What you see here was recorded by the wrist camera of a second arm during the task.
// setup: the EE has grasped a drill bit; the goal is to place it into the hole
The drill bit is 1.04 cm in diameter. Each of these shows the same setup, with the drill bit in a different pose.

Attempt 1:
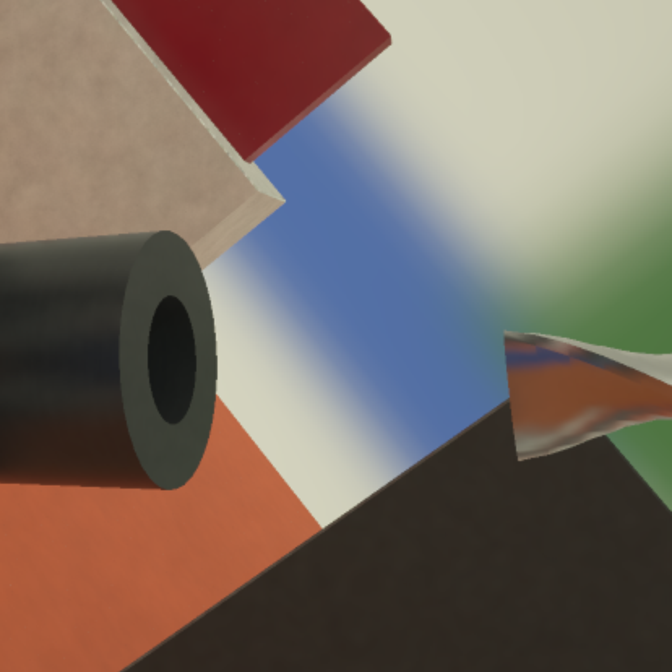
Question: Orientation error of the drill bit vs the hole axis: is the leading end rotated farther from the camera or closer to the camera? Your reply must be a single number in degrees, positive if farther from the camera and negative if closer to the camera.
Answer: -3
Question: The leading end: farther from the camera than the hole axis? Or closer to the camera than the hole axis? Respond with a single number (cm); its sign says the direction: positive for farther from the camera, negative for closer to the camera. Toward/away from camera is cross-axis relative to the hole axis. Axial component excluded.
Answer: 0.1
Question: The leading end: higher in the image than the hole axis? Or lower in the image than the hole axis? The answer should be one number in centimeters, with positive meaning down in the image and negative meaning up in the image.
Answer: 0.3
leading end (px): (511, 396)
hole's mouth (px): (173, 359)
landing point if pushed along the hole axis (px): (177, 397)

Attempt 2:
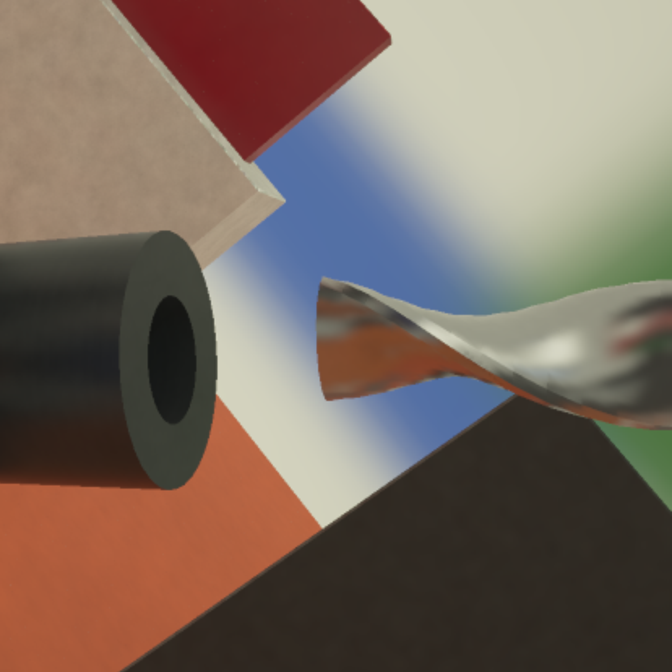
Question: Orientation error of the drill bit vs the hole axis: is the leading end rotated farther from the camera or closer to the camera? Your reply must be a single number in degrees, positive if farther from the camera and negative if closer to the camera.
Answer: 4
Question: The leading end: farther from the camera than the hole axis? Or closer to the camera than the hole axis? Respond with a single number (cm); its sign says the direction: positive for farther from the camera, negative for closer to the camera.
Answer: -0.1
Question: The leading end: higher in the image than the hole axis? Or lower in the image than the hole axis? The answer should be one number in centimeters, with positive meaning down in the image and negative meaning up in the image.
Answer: -0.1
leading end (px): (326, 339)
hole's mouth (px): (173, 359)
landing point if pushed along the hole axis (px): (170, 343)

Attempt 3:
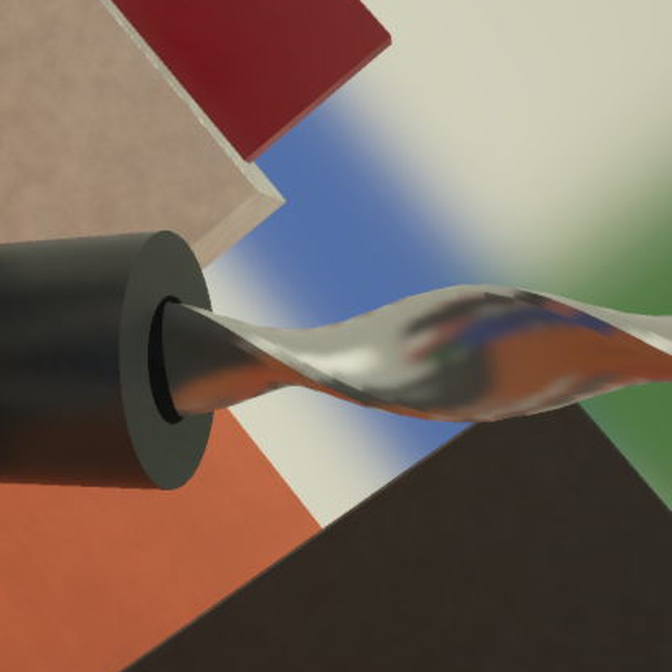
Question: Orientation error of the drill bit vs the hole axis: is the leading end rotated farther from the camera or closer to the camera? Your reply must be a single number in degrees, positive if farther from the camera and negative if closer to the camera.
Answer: 2
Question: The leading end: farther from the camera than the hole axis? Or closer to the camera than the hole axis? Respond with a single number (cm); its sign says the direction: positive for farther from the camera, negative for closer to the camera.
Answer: 0.0
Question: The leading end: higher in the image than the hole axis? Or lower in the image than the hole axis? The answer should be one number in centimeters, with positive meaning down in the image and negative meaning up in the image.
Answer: 0.0
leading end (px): (176, 360)
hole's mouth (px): (173, 359)
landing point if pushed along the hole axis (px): (173, 360)

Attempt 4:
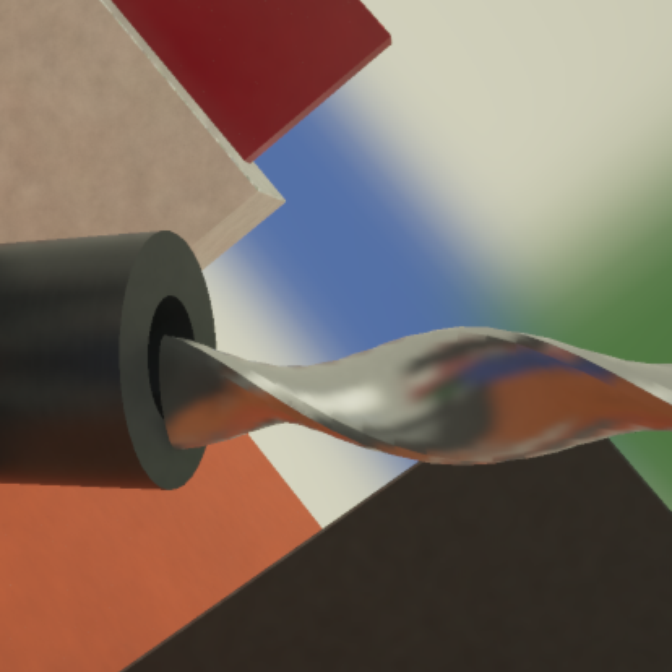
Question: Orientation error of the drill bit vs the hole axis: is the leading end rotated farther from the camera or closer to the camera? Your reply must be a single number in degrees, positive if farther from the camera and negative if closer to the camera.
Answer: 1
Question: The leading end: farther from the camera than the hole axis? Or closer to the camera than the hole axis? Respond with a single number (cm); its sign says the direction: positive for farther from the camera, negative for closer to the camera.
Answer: -0.1
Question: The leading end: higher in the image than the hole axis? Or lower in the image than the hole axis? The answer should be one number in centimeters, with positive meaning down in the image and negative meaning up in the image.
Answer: 0.3
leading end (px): (171, 393)
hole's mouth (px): (173, 359)
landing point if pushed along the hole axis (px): (169, 393)

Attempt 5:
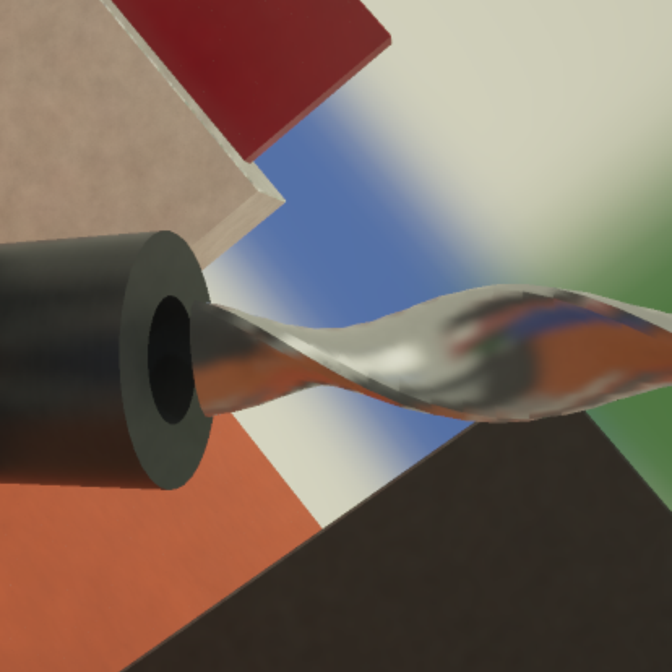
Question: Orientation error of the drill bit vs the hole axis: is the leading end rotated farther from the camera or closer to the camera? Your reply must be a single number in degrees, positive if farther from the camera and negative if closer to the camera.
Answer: 0
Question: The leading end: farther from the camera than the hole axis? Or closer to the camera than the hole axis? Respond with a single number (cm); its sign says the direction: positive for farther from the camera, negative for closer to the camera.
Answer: 0.0
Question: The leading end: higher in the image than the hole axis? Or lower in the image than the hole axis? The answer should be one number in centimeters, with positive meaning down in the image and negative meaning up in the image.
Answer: 0.0
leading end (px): (201, 359)
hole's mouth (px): (173, 359)
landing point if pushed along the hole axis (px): (173, 359)
